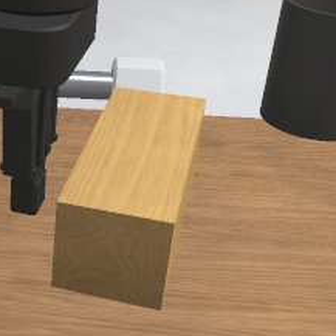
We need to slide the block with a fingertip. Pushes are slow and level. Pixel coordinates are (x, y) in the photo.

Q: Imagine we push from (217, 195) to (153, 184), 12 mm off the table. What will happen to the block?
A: It slides, and turns counterclockwise by about 15° (seen from above).

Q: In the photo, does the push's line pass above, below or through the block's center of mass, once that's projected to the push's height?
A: Above it

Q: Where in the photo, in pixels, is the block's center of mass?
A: (135, 184)

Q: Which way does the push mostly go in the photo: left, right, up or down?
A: left
